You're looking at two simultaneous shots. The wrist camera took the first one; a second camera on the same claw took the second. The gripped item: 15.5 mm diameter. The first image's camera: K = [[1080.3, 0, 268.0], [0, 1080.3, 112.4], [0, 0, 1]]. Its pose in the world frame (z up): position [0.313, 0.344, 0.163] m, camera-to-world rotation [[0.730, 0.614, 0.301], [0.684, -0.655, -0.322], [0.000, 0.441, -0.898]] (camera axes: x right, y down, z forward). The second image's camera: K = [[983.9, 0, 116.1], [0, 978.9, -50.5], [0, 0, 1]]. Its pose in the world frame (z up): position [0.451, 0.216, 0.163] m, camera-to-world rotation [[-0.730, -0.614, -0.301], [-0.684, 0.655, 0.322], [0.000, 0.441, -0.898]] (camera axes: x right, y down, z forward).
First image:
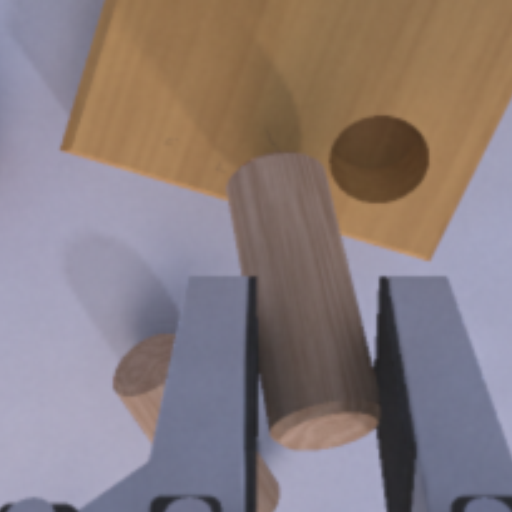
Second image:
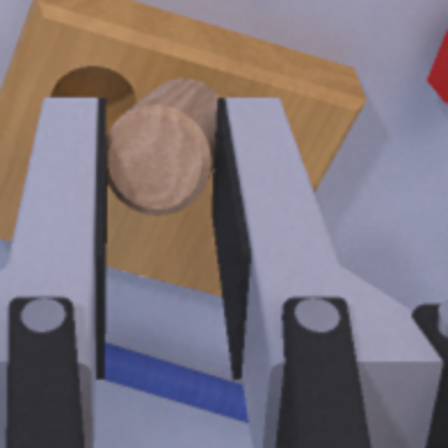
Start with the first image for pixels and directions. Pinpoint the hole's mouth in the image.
[379, 160]
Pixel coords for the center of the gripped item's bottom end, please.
[274, 175]
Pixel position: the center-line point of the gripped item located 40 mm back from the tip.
[328, 428]
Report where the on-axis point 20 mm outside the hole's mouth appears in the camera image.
[392, 228]
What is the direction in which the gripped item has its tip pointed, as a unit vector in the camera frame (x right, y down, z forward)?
[-0.17, -0.80, 0.58]
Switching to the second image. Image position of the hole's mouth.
[93, 102]
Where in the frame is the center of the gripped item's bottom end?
[185, 120]
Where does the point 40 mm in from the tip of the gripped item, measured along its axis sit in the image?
[155, 160]
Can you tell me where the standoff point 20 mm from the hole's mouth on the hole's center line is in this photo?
[90, 172]
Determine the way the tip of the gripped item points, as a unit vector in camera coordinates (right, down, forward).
[0.17, 0.03, 0.98]
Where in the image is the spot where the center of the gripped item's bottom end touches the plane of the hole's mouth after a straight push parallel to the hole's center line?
[183, 103]
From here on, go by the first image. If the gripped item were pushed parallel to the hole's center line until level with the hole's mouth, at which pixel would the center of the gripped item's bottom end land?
[274, 159]
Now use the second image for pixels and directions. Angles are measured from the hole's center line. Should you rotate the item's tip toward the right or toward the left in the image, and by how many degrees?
Toward the left, 9°
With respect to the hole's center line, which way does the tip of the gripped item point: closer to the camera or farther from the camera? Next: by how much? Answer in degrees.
farther, 28 degrees
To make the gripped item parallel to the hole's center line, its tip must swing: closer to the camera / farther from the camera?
closer
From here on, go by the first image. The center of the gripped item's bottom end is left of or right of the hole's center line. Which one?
left
